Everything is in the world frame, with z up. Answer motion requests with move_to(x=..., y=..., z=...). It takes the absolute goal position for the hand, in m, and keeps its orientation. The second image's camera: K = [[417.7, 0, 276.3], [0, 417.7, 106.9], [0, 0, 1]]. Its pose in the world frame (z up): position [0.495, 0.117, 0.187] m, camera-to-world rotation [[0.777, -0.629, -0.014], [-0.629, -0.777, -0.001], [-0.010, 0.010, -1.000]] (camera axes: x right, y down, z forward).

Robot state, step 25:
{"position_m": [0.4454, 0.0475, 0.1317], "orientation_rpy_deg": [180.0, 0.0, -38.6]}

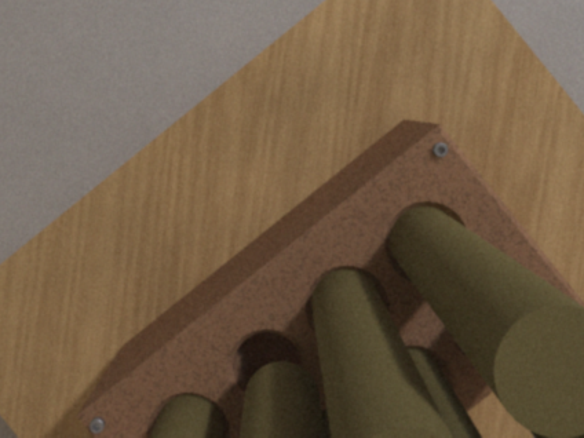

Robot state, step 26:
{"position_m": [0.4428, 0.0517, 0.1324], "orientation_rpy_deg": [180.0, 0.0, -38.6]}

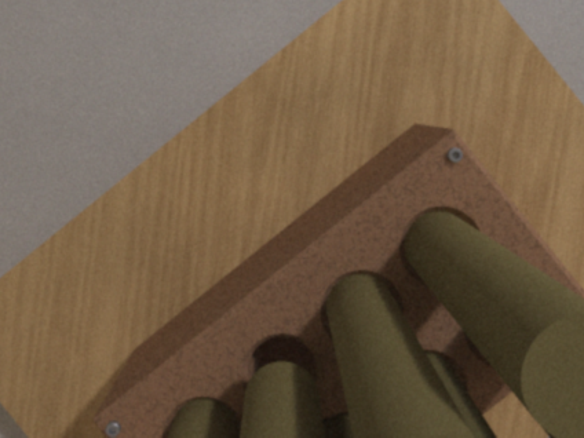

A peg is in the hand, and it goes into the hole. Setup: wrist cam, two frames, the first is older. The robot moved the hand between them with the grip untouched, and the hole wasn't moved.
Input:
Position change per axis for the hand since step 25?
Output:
[-0.0026, 0.0042, 0.0007]

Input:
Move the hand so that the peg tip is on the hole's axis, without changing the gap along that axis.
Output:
move_to(x=0.4429, y=0.0516, z=0.1324)
